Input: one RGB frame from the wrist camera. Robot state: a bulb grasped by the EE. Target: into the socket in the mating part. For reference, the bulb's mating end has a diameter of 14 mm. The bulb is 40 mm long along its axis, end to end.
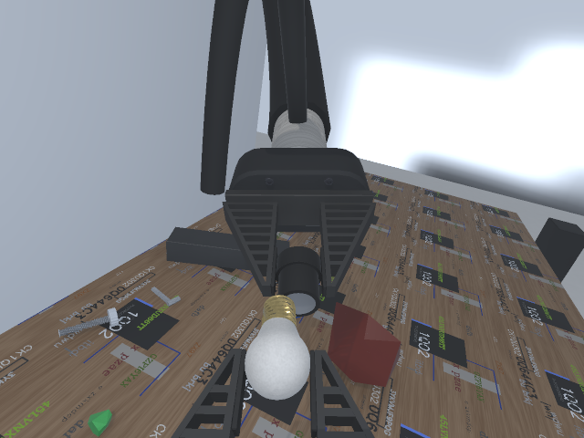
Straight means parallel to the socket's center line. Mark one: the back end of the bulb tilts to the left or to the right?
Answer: right

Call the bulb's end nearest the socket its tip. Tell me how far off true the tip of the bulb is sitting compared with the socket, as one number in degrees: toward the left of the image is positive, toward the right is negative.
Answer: 2°

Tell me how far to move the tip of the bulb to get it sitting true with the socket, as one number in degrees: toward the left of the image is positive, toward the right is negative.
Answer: -2°

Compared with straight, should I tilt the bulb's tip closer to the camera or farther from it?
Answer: Closer to the camera.

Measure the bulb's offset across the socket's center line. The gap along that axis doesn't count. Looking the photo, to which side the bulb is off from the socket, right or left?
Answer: Left

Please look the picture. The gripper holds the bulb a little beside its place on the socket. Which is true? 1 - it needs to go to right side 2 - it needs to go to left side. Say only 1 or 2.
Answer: 1

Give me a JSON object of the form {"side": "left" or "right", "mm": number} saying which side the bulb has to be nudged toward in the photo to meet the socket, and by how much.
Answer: {"side": "right", "mm": 8.2}
